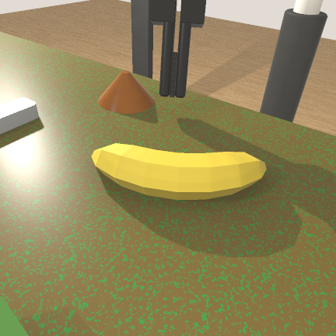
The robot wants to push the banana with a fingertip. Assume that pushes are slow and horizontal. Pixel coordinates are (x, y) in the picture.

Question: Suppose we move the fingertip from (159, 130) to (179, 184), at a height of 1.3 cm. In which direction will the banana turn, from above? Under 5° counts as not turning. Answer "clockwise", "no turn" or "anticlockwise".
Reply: anticlockwise
